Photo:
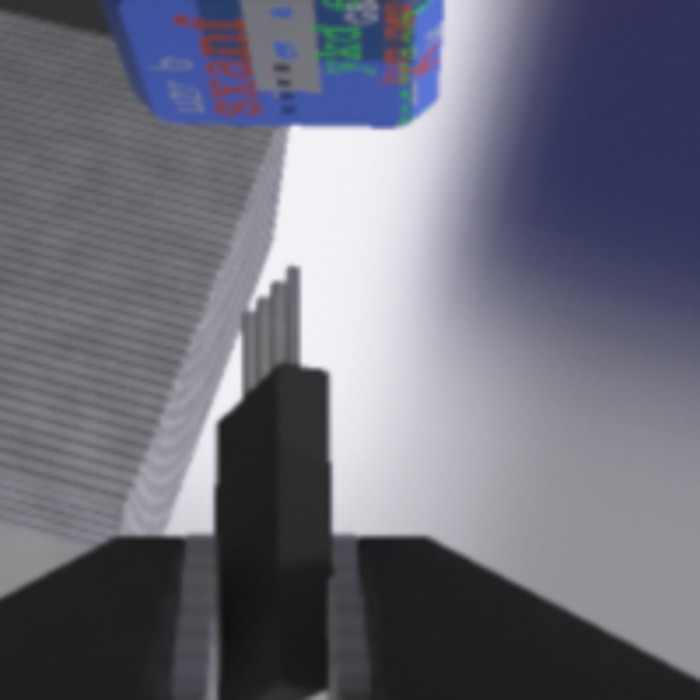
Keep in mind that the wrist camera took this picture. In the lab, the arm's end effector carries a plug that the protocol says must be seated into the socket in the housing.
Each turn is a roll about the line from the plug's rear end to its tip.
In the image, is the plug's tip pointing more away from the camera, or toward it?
away

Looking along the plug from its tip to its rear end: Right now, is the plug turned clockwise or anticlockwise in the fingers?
anticlockwise

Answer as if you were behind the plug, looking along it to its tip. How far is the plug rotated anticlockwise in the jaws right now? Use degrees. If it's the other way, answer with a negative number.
-22

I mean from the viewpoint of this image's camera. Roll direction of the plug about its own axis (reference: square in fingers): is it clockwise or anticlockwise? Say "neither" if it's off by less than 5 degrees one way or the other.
clockwise
